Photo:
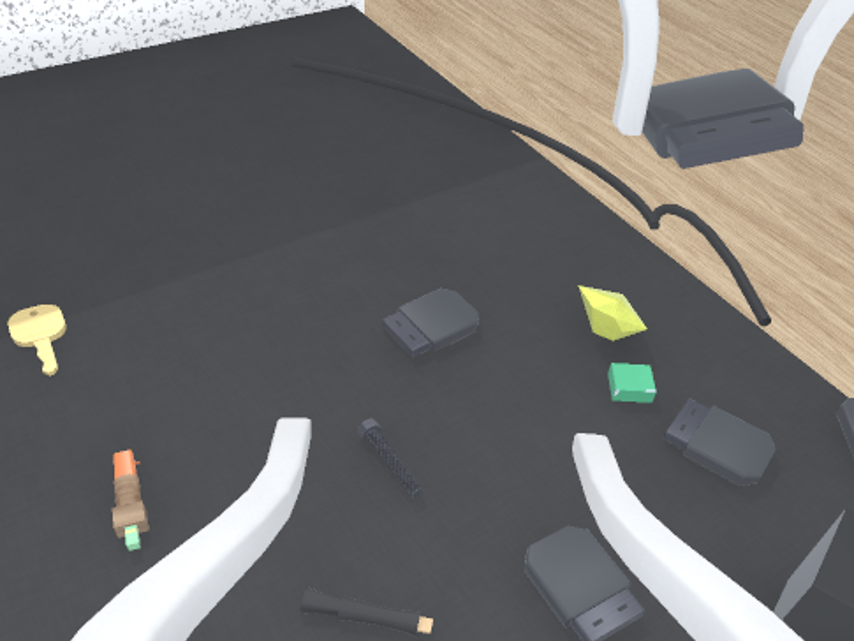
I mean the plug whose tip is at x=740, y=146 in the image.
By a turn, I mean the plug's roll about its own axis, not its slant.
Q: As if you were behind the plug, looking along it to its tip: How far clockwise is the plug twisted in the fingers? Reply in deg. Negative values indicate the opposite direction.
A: 15
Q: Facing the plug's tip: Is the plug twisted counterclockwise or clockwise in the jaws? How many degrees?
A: counterclockwise, 15 degrees
